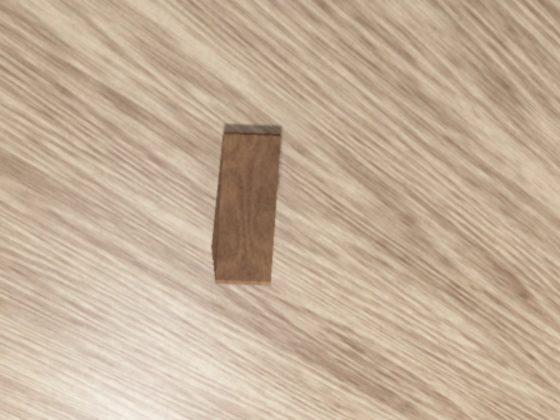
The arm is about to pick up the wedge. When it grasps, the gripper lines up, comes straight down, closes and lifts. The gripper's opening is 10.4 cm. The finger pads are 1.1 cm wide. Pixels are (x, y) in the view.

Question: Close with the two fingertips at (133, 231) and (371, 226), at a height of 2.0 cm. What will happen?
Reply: It's held firmly, and lifts cleanly.
